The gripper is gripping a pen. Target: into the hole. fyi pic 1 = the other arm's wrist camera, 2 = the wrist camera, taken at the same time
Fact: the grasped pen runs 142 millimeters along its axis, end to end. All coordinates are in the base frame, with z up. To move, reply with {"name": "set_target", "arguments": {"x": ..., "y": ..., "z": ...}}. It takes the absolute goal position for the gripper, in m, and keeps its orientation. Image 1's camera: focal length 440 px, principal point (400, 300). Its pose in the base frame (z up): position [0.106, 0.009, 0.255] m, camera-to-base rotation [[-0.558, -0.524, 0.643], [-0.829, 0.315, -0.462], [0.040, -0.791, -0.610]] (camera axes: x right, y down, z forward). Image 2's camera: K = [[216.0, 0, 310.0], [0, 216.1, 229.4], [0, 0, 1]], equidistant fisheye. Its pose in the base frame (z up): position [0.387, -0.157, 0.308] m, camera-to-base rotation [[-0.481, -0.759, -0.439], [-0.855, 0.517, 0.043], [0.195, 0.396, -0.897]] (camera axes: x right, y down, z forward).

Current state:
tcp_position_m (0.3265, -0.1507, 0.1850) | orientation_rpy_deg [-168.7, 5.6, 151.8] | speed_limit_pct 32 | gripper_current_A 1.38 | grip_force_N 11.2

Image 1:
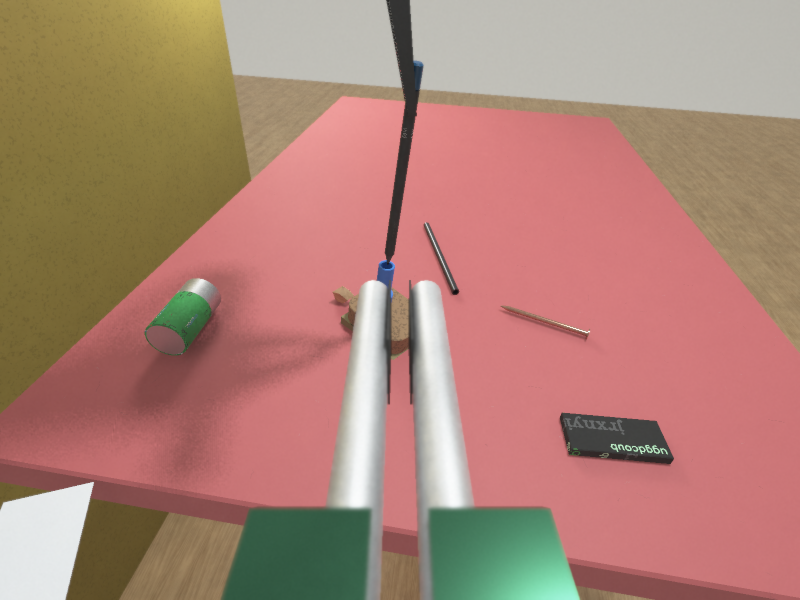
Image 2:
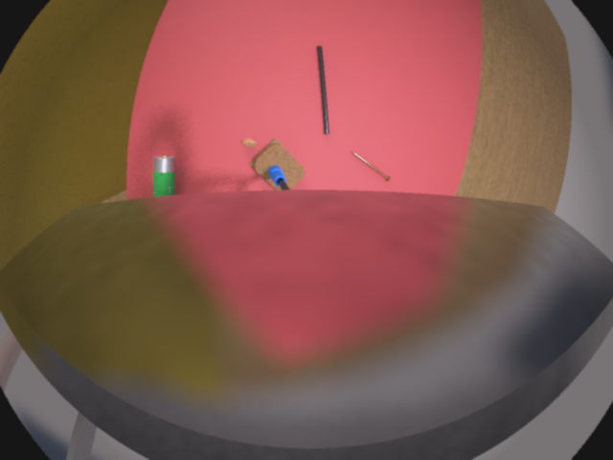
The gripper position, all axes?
(0.3265, -0.1507, 0.1850)
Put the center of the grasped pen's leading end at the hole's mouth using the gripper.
{"name": "set_target", "arguments": {"x": 0.3268, "y": -0.1501, "z": 0.1849}}
